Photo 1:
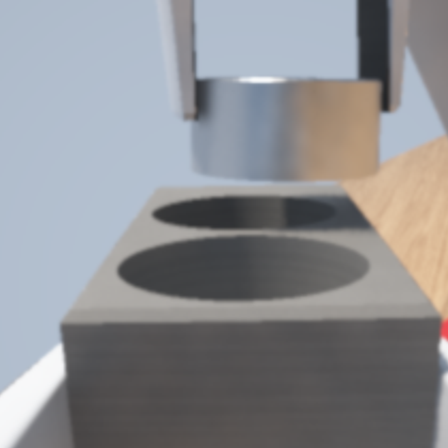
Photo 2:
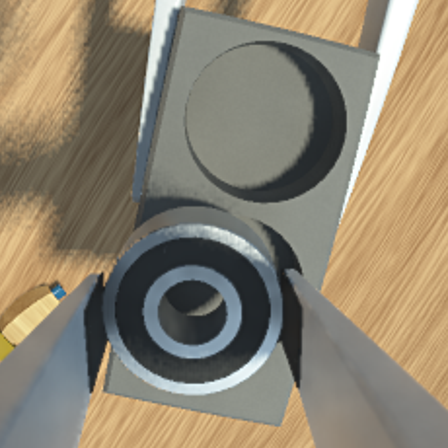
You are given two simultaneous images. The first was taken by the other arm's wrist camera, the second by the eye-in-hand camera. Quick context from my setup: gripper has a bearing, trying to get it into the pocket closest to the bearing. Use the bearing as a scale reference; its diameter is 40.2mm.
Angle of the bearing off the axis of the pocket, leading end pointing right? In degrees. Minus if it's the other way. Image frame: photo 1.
-1

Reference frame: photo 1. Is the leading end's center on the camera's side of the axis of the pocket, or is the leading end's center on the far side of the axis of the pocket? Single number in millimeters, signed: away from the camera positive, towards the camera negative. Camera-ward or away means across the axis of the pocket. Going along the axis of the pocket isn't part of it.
-2.1

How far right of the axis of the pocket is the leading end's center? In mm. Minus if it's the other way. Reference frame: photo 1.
8.9

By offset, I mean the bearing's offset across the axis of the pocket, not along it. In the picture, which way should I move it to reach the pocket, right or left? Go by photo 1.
left
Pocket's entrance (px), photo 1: (244, 210)
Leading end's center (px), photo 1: (284, 168)
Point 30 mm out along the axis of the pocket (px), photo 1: (242, 73)
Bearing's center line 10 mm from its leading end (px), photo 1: (285, 122)
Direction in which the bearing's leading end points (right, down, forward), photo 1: [0.00, 0.96, 0.29]
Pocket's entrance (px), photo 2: (226, 291)
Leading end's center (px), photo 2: (194, 286)
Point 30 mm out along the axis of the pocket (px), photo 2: (231, 332)
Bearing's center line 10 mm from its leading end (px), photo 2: (193, 299)
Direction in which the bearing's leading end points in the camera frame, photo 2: [0.02, -0.25, 0.97]
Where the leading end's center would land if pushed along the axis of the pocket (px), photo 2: (195, 275)
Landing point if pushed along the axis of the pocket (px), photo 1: (285, 211)
